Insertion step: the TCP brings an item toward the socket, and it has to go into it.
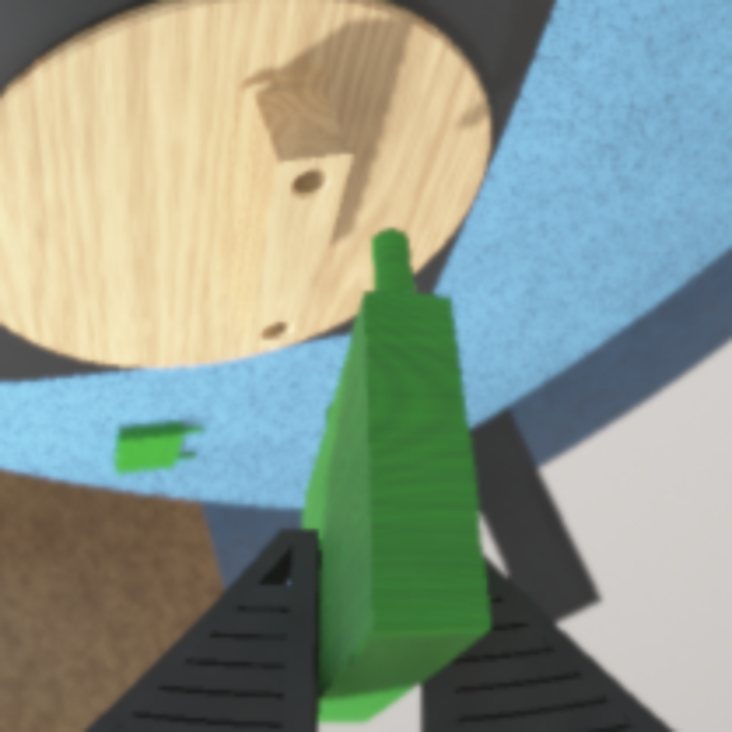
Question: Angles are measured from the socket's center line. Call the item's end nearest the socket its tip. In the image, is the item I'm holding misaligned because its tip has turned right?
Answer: Yes
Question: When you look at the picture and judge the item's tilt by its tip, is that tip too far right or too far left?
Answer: The tip is too far right.
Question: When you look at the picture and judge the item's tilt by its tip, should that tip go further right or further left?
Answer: The tip should go further left.
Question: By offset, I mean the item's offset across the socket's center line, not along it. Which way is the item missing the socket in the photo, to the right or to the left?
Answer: It's missing it to the right.
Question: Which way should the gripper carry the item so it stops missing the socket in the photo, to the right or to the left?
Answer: It should carry it to the left.
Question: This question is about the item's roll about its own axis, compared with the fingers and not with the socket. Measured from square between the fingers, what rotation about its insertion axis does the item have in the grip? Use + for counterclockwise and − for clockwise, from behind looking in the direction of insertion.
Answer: -11°
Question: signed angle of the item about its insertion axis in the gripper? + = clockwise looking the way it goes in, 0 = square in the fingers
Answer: +11°
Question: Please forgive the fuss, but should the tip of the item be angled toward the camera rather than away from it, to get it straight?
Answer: Yes
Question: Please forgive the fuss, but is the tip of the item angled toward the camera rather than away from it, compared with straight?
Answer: No
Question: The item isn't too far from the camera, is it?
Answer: No, it isn't.
